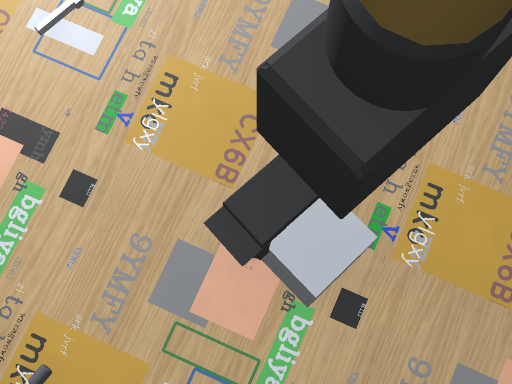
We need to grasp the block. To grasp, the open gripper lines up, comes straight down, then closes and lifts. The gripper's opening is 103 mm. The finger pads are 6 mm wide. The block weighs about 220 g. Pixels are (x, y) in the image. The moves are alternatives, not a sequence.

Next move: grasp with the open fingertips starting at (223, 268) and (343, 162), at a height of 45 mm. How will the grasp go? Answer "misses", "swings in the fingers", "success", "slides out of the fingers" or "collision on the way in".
success

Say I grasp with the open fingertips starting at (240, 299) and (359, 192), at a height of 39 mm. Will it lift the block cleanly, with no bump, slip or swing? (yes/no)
yes

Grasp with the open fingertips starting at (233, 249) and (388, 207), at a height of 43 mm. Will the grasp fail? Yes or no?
No

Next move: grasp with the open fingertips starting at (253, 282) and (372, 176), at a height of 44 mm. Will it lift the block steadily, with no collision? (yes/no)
yes

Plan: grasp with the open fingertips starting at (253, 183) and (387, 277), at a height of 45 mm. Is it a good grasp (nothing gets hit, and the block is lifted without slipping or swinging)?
Yes

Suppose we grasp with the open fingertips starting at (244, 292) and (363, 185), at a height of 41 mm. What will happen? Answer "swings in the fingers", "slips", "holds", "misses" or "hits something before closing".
holds
